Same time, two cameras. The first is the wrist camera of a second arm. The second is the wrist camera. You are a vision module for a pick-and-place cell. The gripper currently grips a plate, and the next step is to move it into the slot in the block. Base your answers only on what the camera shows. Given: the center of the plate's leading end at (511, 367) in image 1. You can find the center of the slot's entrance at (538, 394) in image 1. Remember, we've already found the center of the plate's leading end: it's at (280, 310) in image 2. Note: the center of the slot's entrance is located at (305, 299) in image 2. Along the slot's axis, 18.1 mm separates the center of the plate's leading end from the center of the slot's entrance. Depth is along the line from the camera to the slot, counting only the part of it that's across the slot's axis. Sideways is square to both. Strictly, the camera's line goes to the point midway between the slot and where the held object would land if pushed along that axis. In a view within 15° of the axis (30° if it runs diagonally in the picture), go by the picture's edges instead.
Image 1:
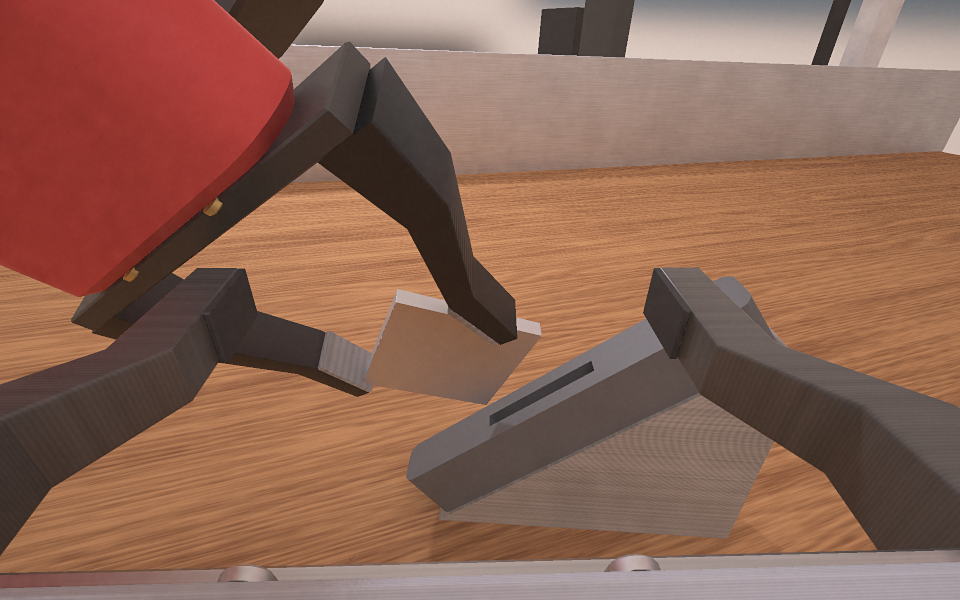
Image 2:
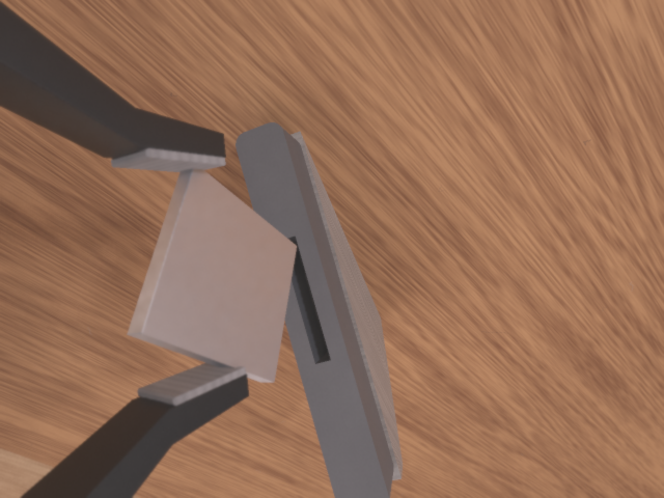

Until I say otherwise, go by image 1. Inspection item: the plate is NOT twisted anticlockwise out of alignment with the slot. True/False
True

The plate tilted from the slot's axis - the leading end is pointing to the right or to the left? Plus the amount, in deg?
Right, 33.6°

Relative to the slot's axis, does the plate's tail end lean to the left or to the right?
Left

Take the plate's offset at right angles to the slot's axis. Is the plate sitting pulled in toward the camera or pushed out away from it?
Pulled in toward the camera, 3.3 mm.

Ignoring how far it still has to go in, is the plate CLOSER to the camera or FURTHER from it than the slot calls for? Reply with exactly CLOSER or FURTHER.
CLOSER

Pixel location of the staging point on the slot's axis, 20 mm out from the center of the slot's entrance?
(507, 358)

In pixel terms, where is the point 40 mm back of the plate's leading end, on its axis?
(398, 344)

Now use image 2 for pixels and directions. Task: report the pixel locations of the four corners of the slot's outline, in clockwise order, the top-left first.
(280, 240), (295, 235), (330, 360), (315, 364)

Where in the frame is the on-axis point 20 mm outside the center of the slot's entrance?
(288, 306)

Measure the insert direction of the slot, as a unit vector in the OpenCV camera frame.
[0.22, -0.02, 0.98]

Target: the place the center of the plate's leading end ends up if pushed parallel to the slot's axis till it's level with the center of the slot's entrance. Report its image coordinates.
(296, 303)

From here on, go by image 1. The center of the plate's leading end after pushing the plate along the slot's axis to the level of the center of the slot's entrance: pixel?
(540, 400)

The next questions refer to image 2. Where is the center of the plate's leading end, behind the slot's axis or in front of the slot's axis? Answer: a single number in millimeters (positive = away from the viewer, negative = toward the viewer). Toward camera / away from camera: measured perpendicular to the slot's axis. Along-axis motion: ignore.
3.5
